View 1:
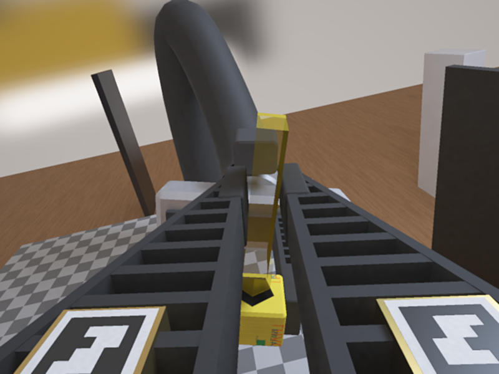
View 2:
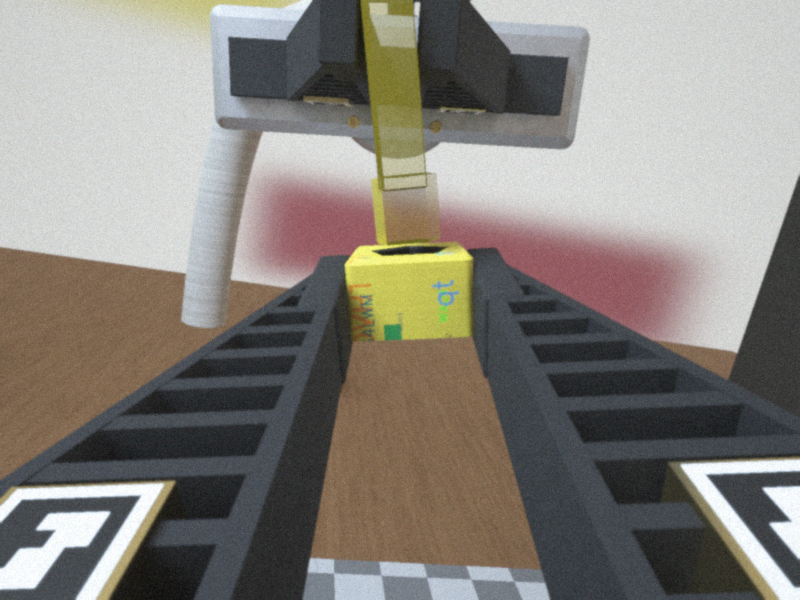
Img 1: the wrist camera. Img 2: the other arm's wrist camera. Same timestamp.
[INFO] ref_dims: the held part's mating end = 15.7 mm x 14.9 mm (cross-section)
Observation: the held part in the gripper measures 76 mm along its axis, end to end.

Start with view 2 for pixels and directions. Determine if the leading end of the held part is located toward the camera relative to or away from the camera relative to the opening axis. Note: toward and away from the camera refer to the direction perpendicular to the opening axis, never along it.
toward

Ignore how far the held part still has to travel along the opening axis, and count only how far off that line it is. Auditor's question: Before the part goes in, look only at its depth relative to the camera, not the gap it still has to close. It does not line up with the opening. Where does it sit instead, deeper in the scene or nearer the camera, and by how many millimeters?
Nearer the camera, 1.5 mm

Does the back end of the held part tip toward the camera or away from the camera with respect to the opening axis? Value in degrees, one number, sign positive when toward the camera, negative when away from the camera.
-2

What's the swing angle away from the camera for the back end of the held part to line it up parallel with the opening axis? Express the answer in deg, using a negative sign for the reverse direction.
-2

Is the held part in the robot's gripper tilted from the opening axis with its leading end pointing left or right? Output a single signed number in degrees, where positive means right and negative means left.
2
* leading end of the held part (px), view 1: (252, 283)
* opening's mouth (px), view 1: (252, 289)
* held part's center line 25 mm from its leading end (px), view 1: (258, 239)
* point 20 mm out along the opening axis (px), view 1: (254, 254)
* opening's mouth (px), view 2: (409, 250)
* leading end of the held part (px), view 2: (408, 241)
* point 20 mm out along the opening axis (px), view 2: (405, 164)
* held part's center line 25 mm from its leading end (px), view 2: (399, 132)
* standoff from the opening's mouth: 2.2 mm
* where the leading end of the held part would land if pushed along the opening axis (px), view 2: (409, 251)
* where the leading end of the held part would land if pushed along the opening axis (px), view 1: (252, 287)

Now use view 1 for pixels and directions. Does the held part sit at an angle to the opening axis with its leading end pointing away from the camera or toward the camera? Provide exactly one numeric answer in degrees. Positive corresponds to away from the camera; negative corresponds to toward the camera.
2
